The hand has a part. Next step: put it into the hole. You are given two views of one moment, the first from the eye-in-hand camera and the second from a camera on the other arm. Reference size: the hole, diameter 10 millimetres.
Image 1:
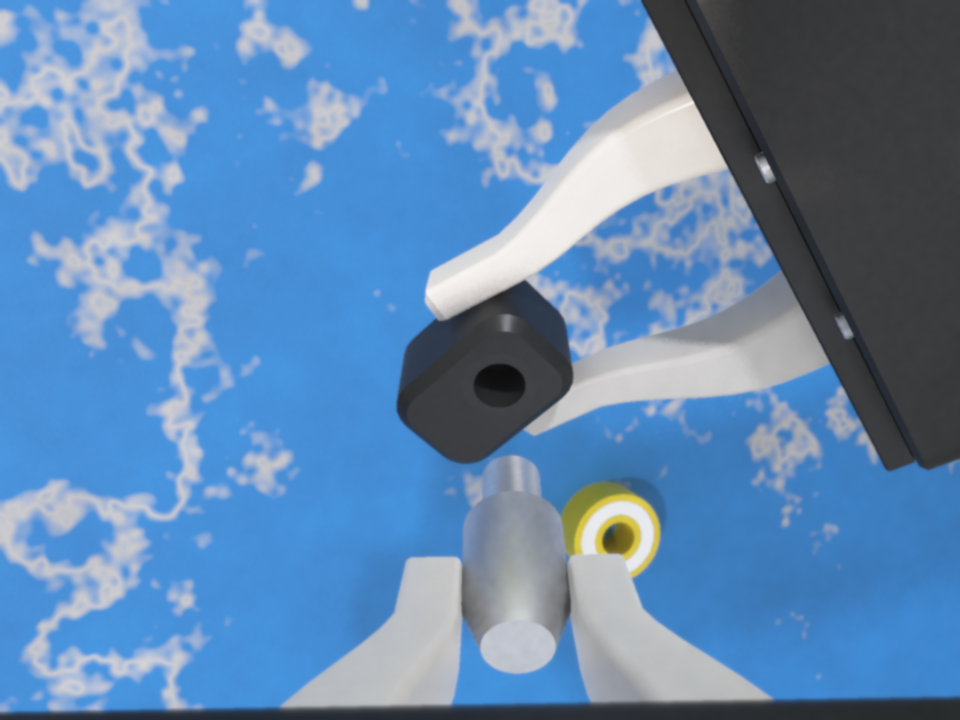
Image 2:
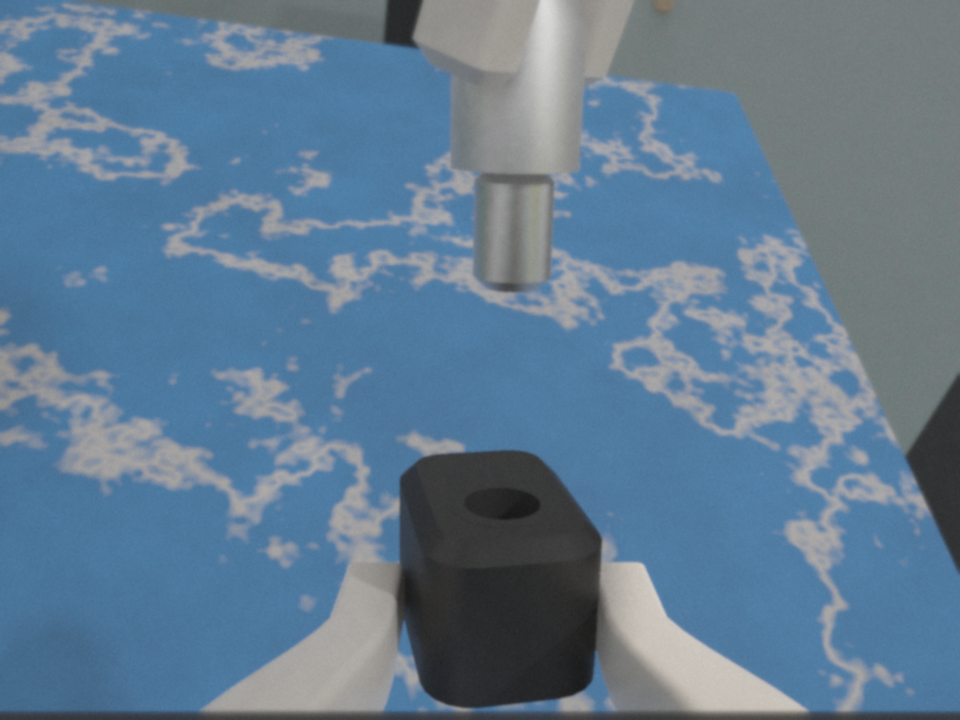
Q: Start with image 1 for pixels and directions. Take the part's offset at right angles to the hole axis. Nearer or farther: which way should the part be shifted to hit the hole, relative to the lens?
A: Farther
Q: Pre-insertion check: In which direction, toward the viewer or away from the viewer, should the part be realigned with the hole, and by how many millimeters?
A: Away from the viewer, 1 mm
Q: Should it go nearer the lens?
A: No
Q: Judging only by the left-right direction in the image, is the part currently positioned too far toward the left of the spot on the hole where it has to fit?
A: No
